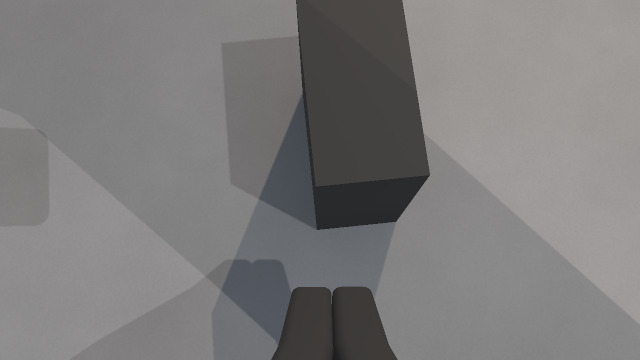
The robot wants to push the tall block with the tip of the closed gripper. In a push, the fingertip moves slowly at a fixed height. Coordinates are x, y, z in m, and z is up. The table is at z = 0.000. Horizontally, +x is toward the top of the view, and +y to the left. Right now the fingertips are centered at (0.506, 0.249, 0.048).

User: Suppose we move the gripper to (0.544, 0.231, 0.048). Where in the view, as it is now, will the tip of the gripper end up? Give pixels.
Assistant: (396, 173)

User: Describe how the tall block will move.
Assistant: It slides, and turns counterclockwise by about 10° (seen from above).
